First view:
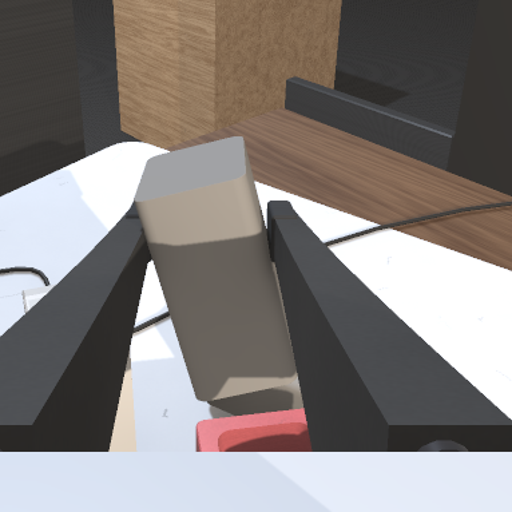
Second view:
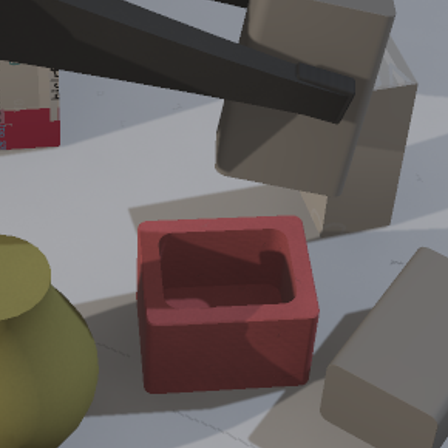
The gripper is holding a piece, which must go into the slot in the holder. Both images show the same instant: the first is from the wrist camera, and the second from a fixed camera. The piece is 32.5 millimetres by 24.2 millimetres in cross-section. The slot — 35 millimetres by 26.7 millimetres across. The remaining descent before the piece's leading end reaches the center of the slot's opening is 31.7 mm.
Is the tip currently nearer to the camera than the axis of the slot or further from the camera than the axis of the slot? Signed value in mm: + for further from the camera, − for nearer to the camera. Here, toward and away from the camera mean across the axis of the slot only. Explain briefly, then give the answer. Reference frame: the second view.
The second view: tip at (278, 162), slot at (227, 267)
The first view: tip at (245, 353), slot at (277, 477)
Let g be the gap along the axis, d the offset away from the second view's camera, and s the offset to the right in the second view
s ≈ 10.4 mm
In the second view it looks 27.7 mm out along the axis: 0.66 g + 0.75 d - 0.01 s = 27.7
In the first view it looks -10.0 mm across the axis (right is positive): -1.0 d - 0.1 s = -10.0
Solving: g = 31.9 mm, d = 9.0 mm
=> +9.0
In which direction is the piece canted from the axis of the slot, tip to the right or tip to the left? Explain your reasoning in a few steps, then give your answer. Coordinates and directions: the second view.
Tip at (278, 162)
30 mm back along its center line: (306, 58)
If it were straight, that would be at (288, 73)
The difference has a component of 17.1 px to the right
At about 4.12 px/mm, that's 17.1 / 4.12 = 4.2 mm
Its upper end leans asin(4.2 / 30) = 8° that way, so its tip points to the left
=> Left
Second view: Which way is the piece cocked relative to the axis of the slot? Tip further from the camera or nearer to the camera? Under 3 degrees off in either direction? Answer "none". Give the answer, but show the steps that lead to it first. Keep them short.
If it were straight, the piece would be seen about 46° from end-on
It's seen about 61° from end-on
Its upper end leans 61 - 46 = 15° further from the camera, so its tip points nearer to the camera
=> Nearer
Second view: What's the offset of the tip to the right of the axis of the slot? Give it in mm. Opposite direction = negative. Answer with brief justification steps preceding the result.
Tip at (278, 162), slot at (227, 267)
Gap along the axis ≈ 31.7 mm
Pushed straight in, it lands at (268, 246)
Its miss has a component of 38.9 px to the right
Scale that way ≈ 3.74 px/mm
Offset = 38.9 / 3.74 = 10.4 mm
=> +10.4
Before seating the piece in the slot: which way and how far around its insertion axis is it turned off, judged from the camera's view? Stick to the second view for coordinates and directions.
clockwise 9°
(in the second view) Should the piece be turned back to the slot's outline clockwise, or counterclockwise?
counterclockwise
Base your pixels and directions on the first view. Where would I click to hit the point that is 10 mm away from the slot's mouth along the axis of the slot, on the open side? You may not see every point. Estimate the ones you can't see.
(279, 449)
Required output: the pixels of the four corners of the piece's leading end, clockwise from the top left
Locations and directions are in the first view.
(200, 329), (287, 310), (299, 382), (195, 404)
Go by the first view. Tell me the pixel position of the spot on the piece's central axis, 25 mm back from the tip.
(220, 265)
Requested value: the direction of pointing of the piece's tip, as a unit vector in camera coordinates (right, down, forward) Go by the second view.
[-0.24, 0.84, 0.49]
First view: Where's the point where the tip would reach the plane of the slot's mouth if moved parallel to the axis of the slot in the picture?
(241, 444)
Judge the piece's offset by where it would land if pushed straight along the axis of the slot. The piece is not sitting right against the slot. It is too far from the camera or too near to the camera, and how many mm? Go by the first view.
Too far from the camera, by 9.8 mm.
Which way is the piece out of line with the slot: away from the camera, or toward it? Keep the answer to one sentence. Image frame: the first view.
It is out of line away from the camera.
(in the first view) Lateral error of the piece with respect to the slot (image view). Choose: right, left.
Left
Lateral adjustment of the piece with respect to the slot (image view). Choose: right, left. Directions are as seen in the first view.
Right
